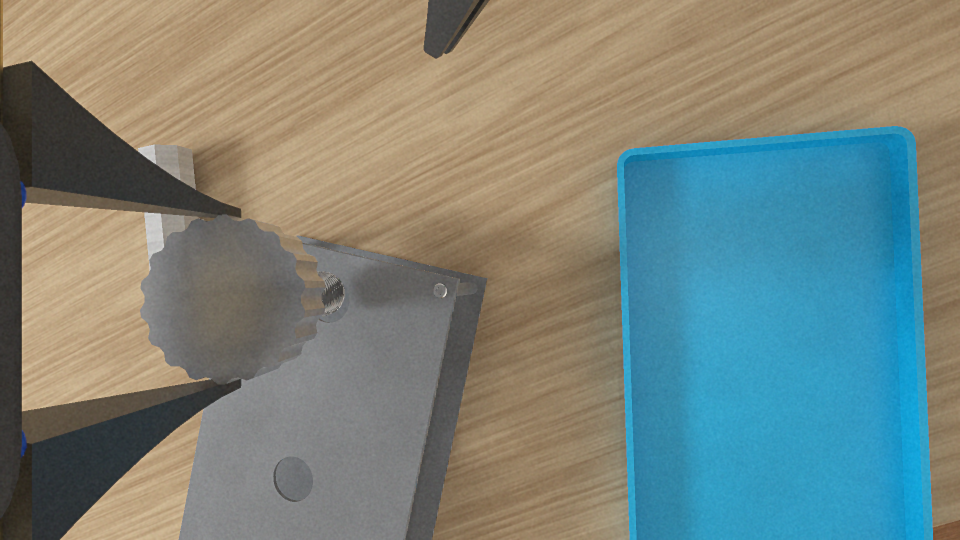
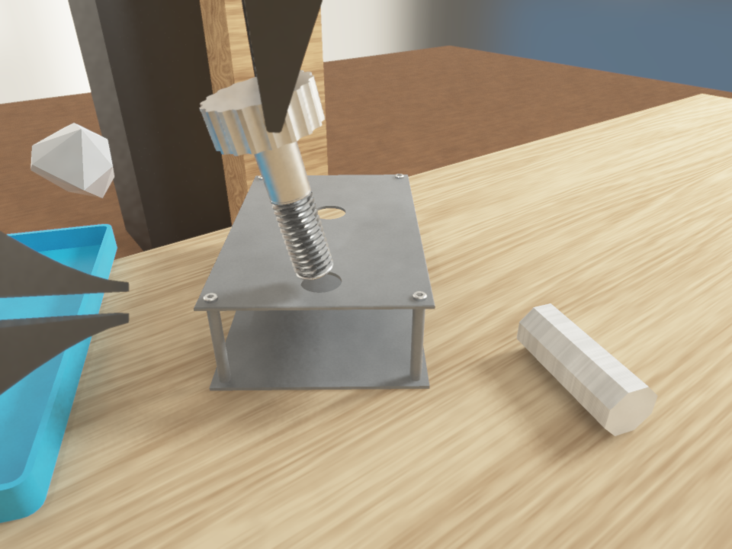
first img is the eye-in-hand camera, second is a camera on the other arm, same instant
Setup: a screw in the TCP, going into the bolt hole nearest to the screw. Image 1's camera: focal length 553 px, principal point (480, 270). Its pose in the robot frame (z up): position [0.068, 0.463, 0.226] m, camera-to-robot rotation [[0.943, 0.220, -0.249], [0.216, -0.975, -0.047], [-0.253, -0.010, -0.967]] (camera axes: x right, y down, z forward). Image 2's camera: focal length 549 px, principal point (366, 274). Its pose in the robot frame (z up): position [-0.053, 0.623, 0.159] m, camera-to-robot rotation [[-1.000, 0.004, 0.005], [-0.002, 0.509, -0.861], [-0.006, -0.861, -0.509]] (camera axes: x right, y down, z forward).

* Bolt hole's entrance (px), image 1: (328, 299)
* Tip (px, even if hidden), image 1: (324, 293)
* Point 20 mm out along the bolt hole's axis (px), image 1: (297, 302)
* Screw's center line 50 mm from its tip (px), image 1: (263, 296)
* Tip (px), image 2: (314, 269)
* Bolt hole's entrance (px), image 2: (321, 281)
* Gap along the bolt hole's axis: 7.6 mm
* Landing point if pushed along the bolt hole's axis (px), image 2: (315, 285)
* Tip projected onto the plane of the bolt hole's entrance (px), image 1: (334, 292)

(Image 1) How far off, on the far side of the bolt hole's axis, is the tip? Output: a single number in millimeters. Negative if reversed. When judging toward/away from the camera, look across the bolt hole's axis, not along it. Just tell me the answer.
-2.7

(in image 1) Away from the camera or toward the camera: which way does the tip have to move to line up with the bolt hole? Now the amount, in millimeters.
Away, 2.7 mm

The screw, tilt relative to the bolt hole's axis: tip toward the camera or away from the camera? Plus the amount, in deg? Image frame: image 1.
Away, 12 degrees

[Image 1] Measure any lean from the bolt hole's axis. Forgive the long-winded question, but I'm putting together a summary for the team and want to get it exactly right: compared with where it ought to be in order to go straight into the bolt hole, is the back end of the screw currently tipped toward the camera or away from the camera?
Toward

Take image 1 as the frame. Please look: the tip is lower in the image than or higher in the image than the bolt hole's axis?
Higher

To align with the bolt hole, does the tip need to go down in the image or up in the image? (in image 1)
Down
